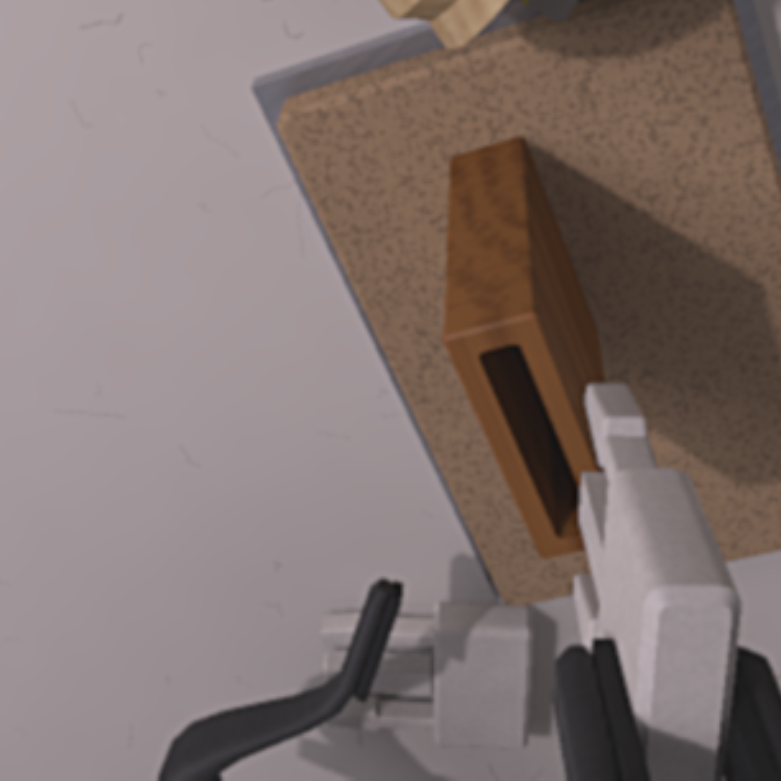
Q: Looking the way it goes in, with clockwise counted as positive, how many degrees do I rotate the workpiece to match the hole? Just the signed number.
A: -21

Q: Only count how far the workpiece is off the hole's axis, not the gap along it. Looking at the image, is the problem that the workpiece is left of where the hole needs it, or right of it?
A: It's right of it.

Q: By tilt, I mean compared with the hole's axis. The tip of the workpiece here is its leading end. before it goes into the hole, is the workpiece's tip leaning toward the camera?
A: no

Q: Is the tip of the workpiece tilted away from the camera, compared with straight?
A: Yes

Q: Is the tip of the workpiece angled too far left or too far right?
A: Too far left

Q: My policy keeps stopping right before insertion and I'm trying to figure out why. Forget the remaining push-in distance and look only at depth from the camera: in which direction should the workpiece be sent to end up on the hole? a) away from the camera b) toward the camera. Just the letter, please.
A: a
